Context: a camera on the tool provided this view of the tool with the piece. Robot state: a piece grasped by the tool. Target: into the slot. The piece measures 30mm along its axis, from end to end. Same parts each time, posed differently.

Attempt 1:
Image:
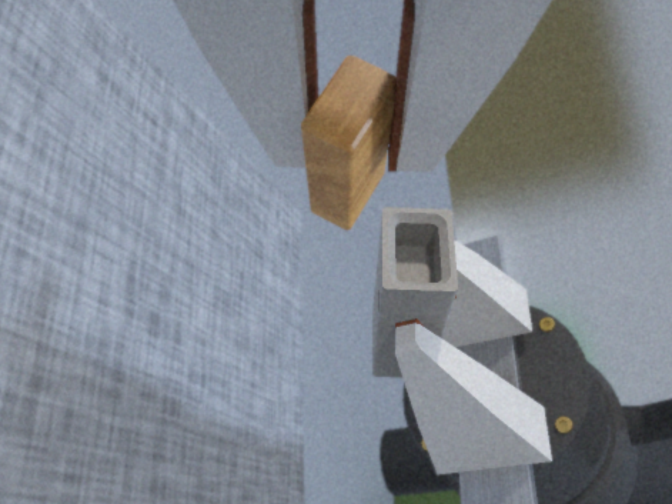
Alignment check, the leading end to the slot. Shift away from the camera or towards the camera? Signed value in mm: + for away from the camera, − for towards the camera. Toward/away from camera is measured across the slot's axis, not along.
2.6
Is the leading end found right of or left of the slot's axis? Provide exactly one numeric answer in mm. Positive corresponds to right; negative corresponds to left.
-16.0
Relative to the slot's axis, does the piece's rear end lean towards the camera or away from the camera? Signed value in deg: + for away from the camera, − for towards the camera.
-14
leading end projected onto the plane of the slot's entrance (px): [346, 249]

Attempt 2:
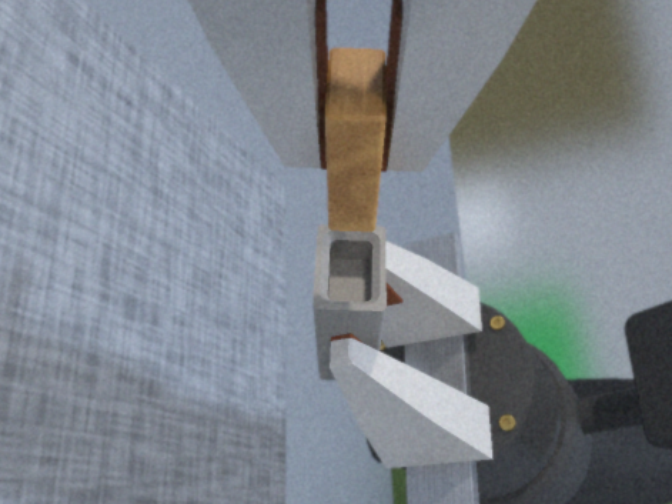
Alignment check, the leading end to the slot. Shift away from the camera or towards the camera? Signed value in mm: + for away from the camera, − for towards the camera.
0.0
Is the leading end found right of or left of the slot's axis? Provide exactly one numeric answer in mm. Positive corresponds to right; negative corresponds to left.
0.0
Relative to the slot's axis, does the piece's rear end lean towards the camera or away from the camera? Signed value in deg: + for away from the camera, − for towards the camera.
0
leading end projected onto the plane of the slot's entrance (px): [350, 266]

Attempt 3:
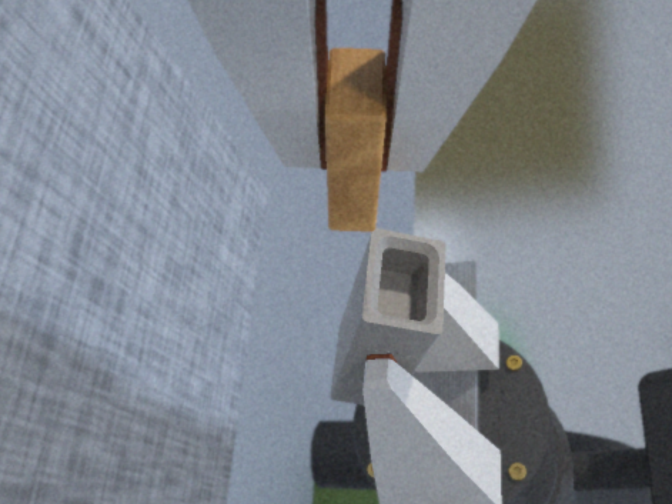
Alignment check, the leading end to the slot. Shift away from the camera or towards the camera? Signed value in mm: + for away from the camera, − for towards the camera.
-5.4
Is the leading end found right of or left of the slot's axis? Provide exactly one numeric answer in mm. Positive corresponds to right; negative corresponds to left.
-15.4
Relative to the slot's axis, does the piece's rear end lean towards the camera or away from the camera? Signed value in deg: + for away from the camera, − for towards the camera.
-4
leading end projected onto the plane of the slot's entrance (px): [343, 233]

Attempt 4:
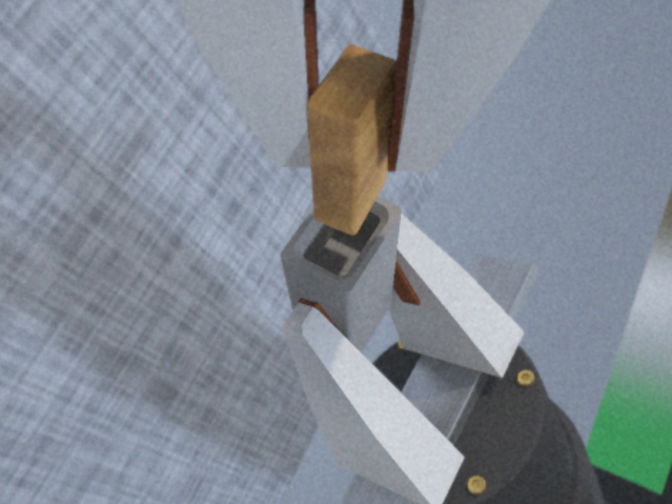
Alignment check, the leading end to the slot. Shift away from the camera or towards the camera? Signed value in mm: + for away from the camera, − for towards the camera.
-2.9
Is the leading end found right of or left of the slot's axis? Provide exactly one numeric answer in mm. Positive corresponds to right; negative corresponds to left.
1.9
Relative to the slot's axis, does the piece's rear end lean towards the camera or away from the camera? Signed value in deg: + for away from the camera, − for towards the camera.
2
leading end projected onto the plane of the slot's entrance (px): [350, 220]

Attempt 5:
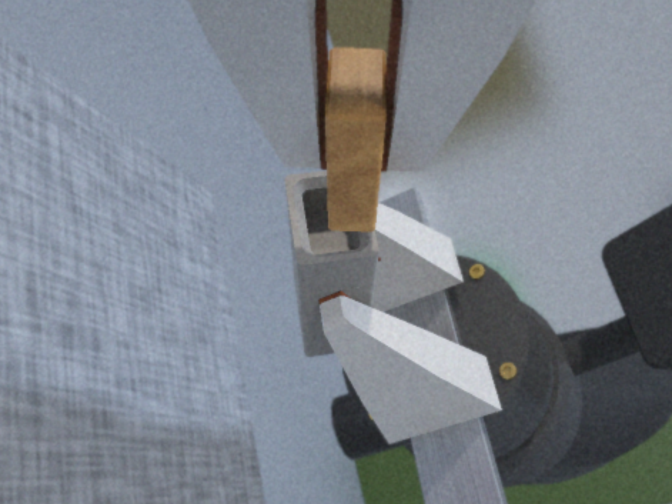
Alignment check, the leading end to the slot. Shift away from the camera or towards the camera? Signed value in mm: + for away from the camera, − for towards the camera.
1.3
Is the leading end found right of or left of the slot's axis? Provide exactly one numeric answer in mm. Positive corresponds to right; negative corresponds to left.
4.4
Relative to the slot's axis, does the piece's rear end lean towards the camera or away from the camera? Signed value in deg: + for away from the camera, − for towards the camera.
-1
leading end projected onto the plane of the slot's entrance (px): [351, 219]

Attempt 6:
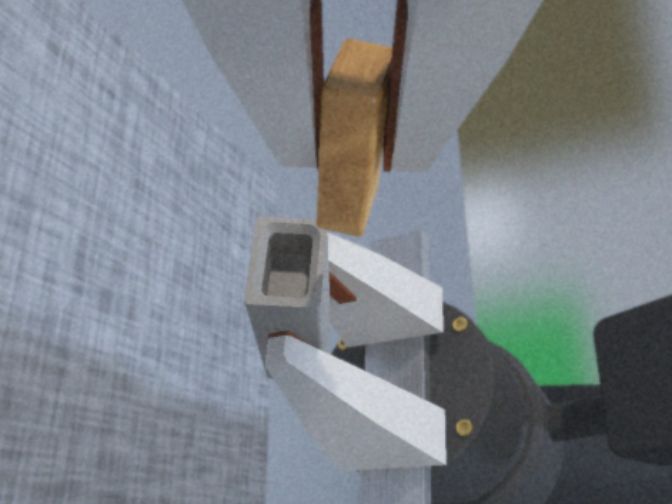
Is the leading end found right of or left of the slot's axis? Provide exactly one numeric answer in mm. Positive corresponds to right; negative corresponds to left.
13.1
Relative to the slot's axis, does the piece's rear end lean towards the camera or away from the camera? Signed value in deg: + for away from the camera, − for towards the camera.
9
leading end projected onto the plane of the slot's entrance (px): [346, 261]

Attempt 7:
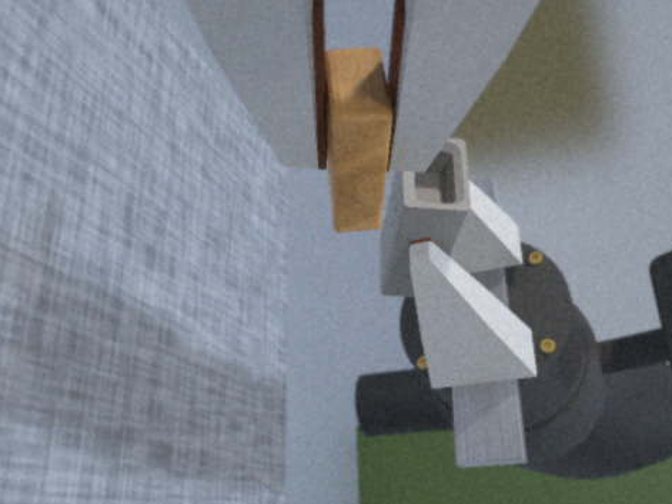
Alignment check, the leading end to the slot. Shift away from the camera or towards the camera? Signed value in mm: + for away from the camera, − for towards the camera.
30.0
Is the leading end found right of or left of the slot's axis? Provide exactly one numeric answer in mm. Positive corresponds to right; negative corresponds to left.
-16.0
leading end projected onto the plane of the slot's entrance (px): [345, 256]

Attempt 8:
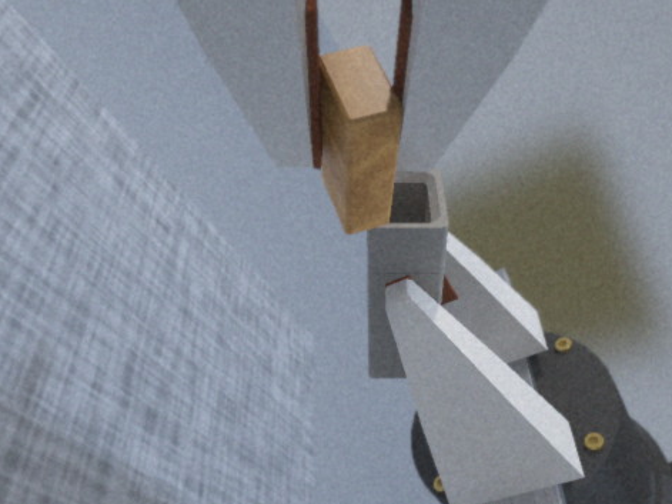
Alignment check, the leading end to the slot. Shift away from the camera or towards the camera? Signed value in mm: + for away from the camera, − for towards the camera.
10.2
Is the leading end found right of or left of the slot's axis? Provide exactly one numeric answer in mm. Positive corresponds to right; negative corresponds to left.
-10.3
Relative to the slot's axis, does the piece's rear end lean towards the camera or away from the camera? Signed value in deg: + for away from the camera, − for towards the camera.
-20
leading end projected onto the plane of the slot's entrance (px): [355, 223]
